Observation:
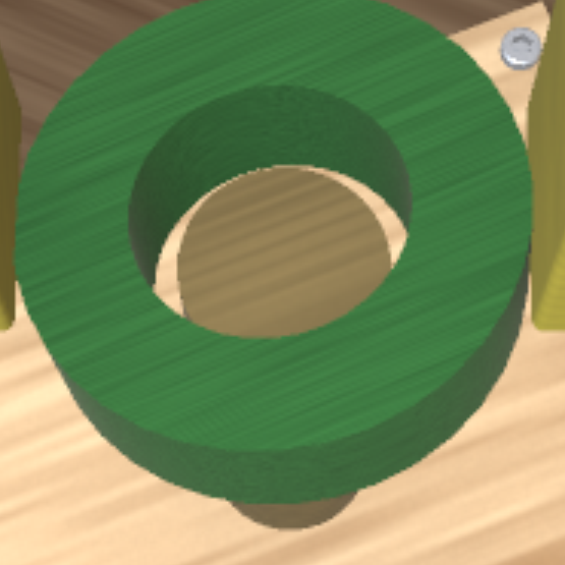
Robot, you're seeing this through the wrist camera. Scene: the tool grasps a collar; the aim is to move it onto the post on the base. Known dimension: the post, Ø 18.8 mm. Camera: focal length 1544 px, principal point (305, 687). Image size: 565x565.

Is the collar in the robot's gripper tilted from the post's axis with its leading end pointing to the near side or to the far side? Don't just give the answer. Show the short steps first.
If it were straight, the collar would be seen about 24° from end-on
It's seen about 31° from end-on
Its back end leans 31 - 24 = 7° to the far side, so its leading end points to the near side
Answer: Near side
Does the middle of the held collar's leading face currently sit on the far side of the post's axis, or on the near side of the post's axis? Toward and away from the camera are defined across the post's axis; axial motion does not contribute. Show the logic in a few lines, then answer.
Leading end at (284, 281), post at (284, 267)
Gap along the axis ≈ 3.0 mm
Pushed straight on, it lands at (284, 295)
Its miss has a component of 28.4 px to the near side
Scale that way ≈ 10.79 px/mm
Offset = 28.4 / 10.79 = 2.6 mm
Answer: Near side
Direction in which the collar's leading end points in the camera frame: [0.10, 0.27, 0.96]
